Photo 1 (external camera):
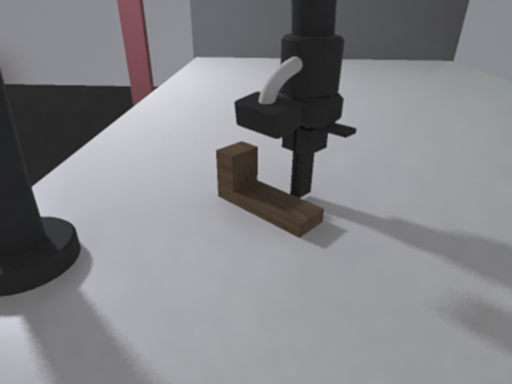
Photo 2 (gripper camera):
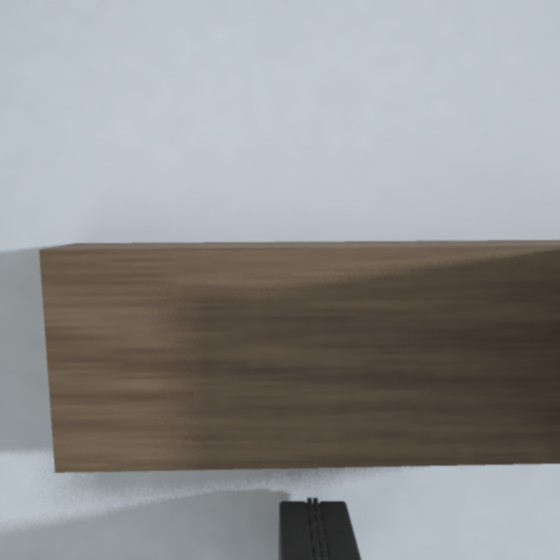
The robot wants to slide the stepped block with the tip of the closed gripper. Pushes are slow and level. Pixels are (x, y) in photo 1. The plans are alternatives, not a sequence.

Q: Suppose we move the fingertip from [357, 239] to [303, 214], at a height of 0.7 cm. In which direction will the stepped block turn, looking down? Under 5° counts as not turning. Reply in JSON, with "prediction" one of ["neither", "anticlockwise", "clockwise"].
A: {"prediction": "neither"}

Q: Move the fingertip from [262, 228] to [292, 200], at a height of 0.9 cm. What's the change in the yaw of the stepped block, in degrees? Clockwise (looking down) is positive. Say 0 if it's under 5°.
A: -42

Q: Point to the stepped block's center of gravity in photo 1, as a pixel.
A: [256, 188]

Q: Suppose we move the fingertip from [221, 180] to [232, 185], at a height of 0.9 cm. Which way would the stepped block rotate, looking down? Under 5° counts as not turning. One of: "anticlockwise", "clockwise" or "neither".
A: neither

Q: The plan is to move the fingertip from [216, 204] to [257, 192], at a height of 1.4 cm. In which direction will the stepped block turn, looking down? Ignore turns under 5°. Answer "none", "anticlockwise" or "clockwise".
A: none

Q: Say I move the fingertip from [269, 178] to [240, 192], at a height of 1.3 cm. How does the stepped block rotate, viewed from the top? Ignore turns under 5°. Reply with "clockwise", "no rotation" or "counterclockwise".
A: counterclockwise

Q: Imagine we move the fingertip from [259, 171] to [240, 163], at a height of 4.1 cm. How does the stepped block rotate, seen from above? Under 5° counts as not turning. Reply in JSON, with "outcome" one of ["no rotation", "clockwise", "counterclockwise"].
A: {"outcome": "no rotation"}

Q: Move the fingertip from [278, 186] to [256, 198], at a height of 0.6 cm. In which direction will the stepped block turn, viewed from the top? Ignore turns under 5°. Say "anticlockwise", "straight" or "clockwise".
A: straight

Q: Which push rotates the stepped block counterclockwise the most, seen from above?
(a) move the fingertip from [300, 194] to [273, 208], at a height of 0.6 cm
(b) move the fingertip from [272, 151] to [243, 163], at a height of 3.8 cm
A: (b)
